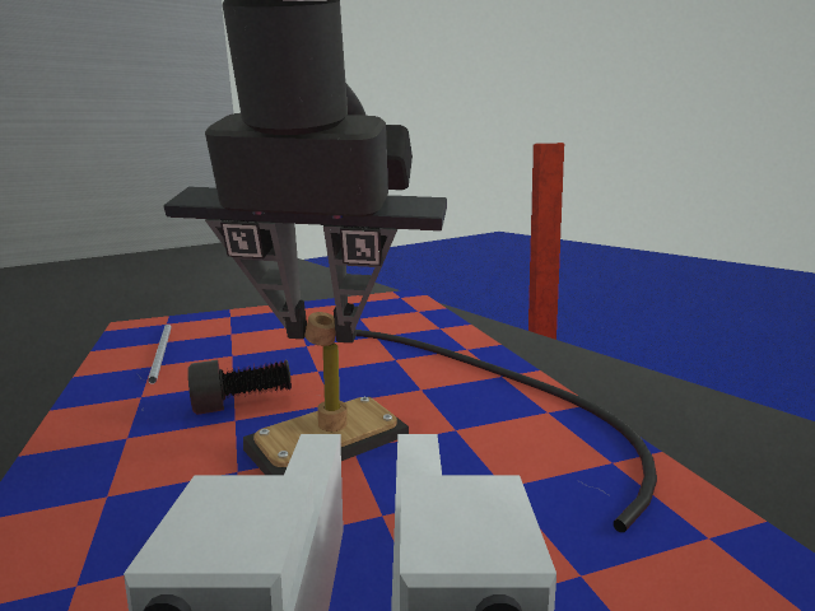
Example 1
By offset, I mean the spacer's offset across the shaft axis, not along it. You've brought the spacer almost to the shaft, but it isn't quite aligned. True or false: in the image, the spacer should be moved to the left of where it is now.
False
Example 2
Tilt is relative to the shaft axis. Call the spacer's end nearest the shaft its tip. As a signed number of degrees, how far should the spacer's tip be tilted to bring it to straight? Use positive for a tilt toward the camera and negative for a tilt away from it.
+11°
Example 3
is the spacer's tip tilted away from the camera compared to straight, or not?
yes
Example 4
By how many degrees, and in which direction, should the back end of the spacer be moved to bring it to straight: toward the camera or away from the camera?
11°, away from the camera
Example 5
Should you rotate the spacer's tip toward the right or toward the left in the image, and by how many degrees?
Toward the right, 11°
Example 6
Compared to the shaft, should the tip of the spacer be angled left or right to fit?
Right.
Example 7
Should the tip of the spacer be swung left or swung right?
It should be swung right.
